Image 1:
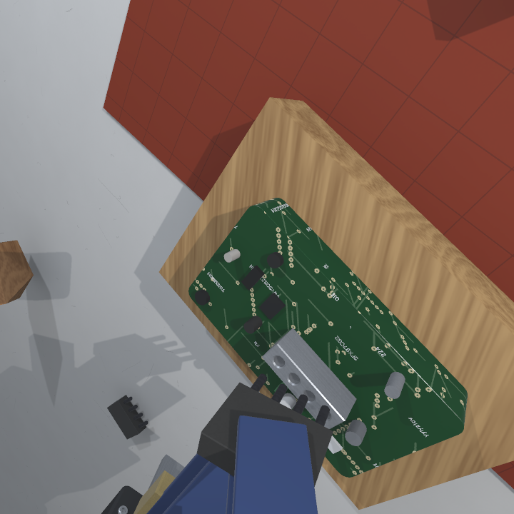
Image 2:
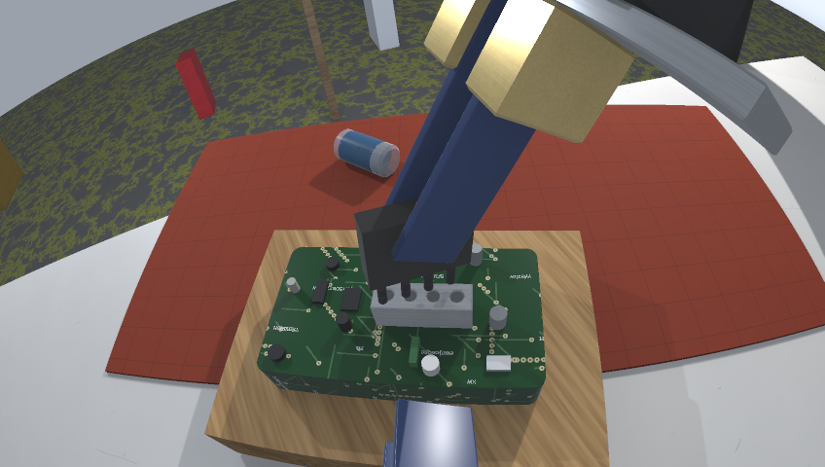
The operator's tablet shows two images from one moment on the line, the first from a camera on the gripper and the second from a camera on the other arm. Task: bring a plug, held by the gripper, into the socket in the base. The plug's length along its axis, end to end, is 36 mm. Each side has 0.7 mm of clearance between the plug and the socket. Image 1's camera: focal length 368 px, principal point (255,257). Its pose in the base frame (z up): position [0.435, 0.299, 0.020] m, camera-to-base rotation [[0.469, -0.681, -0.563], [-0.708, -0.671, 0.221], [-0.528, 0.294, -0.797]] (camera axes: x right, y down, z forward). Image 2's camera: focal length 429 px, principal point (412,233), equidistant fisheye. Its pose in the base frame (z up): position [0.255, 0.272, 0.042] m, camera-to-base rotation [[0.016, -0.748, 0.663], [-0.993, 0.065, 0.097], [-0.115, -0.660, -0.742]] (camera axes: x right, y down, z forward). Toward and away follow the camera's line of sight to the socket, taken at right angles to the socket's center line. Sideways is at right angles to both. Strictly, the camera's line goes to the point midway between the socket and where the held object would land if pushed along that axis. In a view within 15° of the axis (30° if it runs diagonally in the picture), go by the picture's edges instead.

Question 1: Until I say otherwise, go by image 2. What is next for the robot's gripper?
Tilt the plug's back end 6° left and 4° closer to the camera, pivoting on its leading end. Twist it 26° clockwise, as seen from its back end. Move the plug 0.001 m right. Then guide it straight in.
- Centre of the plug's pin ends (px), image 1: (293,392)
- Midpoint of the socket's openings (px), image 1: (301,388)
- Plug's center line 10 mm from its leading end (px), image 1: (283,411)
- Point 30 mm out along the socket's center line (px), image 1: (257,446)
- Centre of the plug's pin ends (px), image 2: (417,290)
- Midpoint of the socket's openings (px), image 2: (421,295)
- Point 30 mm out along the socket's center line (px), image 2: (411,238)
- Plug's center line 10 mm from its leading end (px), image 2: (416,271)
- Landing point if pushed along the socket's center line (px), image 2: (418,297)
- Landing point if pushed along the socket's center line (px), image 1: (298,386)
